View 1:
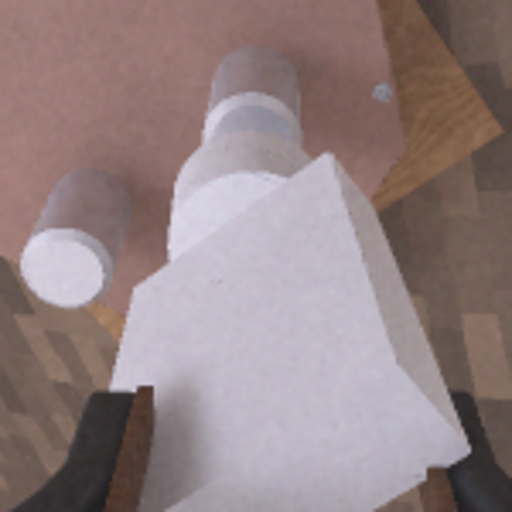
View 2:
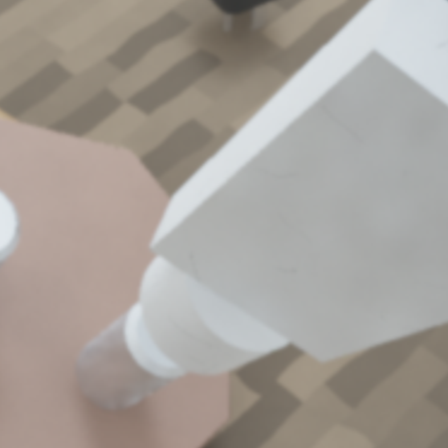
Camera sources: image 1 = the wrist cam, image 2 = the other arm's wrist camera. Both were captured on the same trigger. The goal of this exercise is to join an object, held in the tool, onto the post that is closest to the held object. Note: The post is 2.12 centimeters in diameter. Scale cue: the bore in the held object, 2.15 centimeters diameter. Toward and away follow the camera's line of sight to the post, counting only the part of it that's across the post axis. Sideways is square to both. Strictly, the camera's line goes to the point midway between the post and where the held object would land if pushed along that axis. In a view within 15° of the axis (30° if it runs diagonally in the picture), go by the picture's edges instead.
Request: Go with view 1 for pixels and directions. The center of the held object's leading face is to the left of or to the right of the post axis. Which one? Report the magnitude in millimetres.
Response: 0.4 mm right

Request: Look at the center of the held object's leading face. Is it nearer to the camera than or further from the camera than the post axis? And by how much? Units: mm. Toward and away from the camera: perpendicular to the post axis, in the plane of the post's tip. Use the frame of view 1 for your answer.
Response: 3.5 mm further

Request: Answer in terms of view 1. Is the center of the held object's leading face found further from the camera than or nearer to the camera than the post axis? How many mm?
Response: 3.5 mm further

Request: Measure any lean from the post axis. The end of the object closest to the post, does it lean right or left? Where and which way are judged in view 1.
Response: It leans left.

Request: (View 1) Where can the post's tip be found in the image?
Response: (252, 143)

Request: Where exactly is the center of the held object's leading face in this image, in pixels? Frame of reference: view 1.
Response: (250, 201)

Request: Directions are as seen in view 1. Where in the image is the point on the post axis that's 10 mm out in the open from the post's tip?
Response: (250, 161)

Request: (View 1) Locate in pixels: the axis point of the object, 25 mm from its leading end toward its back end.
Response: (252, 261)

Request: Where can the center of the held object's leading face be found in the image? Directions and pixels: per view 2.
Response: (199, 309)

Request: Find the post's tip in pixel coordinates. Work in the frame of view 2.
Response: (168, 333)

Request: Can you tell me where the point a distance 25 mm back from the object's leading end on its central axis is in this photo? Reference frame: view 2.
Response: (262, 272)

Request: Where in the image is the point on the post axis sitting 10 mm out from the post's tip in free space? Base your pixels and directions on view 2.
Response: (187, 320)

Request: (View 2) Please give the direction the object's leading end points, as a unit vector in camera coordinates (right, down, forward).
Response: [-0.39, 0.25, 0.89]

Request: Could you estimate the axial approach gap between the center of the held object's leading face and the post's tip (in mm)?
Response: 21.7

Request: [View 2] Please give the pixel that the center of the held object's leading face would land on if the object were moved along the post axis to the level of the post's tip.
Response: (157, 339)

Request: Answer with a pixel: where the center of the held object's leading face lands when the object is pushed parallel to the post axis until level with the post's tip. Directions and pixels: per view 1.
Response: (252, 158)
